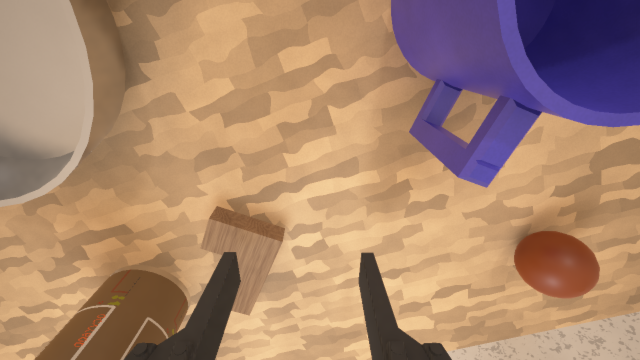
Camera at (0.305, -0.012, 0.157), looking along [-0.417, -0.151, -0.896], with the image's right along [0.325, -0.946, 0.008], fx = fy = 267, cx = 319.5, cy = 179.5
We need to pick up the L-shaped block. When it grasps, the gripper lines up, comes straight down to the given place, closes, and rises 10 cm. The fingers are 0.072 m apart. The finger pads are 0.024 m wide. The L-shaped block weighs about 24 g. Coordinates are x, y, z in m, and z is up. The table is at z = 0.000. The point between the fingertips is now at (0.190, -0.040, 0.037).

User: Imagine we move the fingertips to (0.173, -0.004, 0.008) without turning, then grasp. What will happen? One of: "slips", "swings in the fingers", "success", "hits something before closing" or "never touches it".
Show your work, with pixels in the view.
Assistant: Open fingertips: (194, 242) and (297, 242)
Their height above the table: 0.008 m
Way in: clear.
The fingers overlap it by 0.007 m from their tips.
Width at the pads: 0.054 m
Once gripped, the pads press on it head-on.
Weight: about 24 g
Center of mass: (244, 261), 0.019 m horizontally from the middle of where it's gripped
The pads can hold that.
Answer: success
